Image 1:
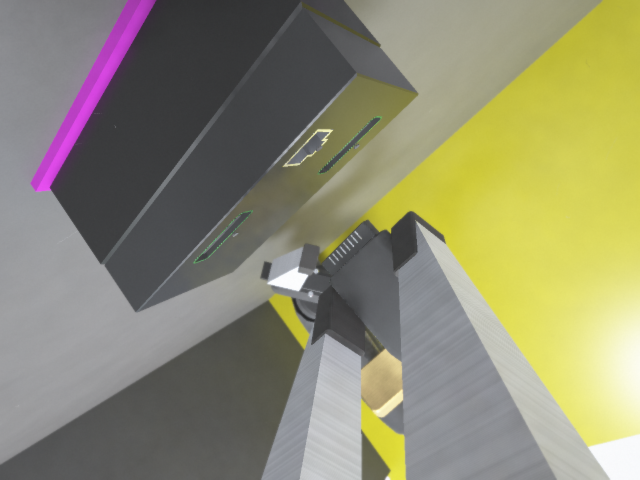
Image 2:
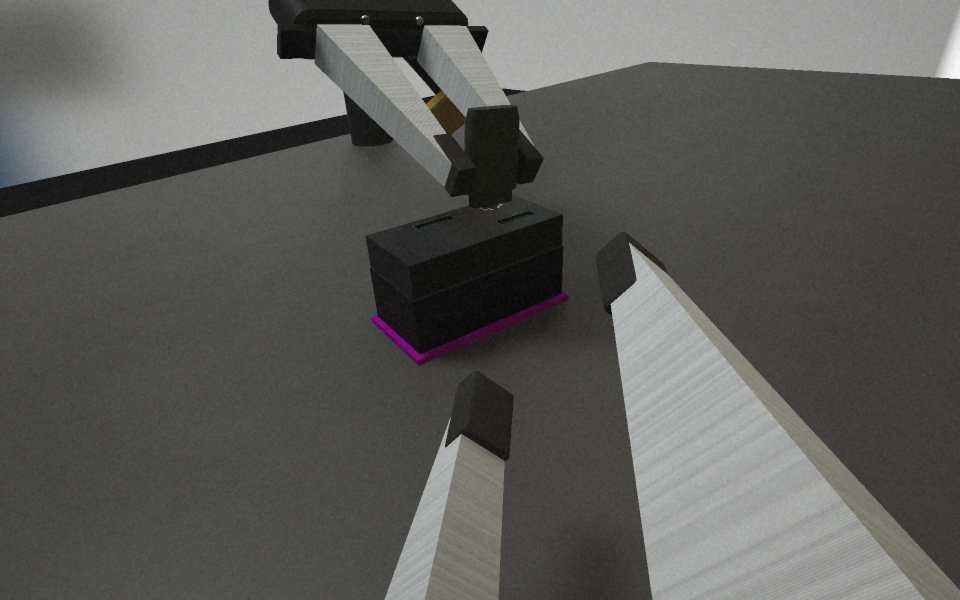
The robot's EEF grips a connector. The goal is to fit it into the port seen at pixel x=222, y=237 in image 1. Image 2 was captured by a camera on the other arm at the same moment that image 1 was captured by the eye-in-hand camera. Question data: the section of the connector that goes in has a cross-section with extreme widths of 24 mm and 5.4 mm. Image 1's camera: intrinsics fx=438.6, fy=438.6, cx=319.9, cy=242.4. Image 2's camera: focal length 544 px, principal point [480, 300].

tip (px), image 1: [343, 241]
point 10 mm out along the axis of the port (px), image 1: [241, 264]
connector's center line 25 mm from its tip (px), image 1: [390, 295]
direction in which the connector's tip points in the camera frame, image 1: [-0.65, -0.75, 0.17]
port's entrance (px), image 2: [434, 222]
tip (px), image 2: [490, 203]
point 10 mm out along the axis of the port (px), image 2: [432, 205]
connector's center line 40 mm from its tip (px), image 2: [492, 121]
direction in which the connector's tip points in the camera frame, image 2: [-0.02, 0.89, 0.46]
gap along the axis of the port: 20 mm
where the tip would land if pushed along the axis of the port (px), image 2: [492, 239]
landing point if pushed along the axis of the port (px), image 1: [311, 199]
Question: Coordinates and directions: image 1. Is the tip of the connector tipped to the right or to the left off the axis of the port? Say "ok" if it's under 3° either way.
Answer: left
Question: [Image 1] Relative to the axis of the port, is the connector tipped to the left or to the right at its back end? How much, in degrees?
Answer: right, 4°
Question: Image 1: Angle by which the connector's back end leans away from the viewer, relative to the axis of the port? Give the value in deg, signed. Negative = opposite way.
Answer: -3
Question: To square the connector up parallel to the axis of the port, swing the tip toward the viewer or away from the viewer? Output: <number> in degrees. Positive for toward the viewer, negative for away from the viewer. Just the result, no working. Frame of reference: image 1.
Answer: 3
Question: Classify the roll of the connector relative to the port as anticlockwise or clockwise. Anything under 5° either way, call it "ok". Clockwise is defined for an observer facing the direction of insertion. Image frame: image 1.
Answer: ok
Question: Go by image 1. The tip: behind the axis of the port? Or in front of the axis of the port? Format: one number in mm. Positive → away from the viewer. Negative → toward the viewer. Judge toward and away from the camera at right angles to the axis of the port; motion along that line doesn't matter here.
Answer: 29
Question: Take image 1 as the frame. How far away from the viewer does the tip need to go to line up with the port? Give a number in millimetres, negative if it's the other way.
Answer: -29
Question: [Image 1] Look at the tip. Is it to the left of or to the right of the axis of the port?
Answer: right
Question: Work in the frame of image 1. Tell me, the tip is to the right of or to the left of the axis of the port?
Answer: right
